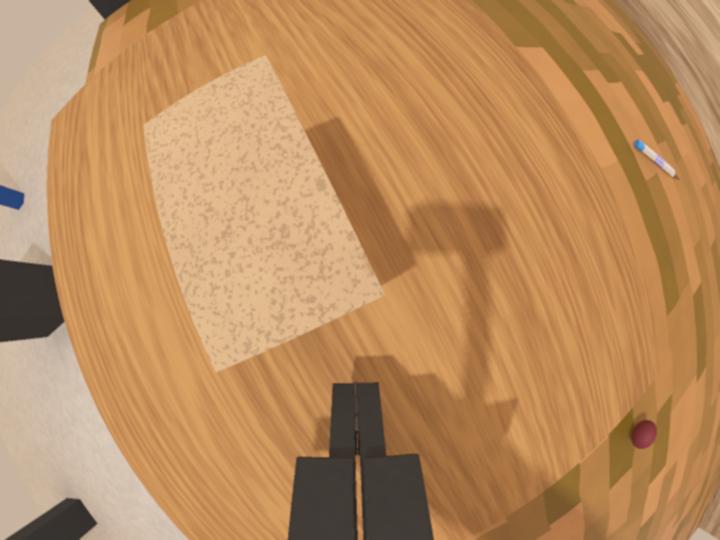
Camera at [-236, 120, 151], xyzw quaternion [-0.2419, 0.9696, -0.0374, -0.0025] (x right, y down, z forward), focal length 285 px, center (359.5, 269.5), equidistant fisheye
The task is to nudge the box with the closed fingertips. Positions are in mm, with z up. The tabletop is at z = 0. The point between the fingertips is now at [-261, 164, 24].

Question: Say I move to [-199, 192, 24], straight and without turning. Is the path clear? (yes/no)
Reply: yes
